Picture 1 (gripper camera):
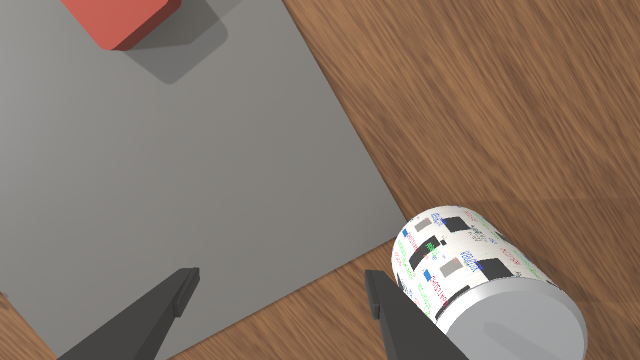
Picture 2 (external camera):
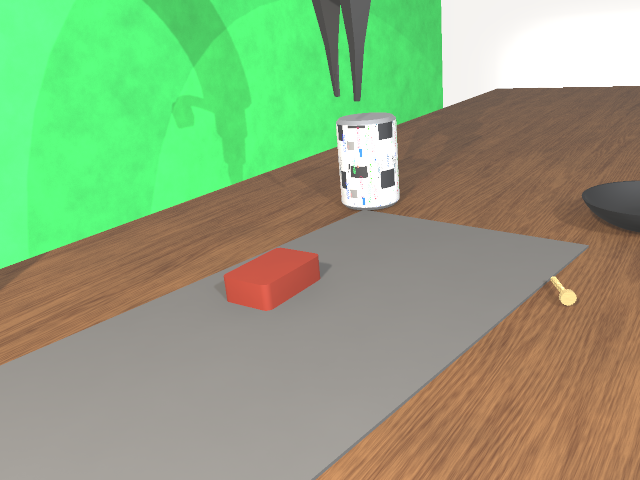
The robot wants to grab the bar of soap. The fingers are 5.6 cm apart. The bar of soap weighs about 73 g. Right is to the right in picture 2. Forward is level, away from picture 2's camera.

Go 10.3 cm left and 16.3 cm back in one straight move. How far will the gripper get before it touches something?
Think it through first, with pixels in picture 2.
Path of the gripper's tip: [346, 98] to [223, 132]
Height above the table: 14.6 cm to 14.6 cm
Nothing is in the way.
Answer: All the way
